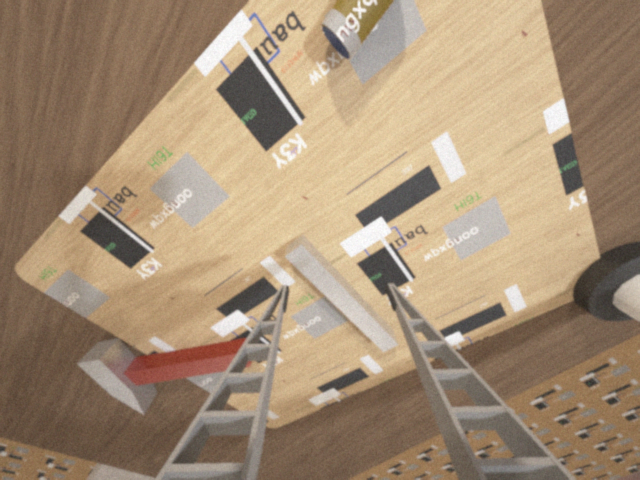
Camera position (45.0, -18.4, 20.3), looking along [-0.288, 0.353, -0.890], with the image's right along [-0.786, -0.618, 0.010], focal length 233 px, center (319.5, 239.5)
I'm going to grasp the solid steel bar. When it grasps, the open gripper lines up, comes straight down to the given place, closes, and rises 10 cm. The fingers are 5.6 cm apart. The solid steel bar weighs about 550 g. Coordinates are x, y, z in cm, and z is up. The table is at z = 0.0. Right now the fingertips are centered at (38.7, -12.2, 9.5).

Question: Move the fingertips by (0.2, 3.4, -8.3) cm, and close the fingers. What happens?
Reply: It swings in the fingers, since they grip too far from its center of mass.

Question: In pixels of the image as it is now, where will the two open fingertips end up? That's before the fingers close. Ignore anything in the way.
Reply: (276, 253) and (335, 252)

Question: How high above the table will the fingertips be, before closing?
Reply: 1.2 cm

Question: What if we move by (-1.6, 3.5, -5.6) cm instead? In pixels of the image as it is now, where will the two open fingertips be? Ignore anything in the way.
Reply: (288, 281) and (352, 280)

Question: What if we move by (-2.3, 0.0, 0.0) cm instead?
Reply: (320, 306) and (412, 305)
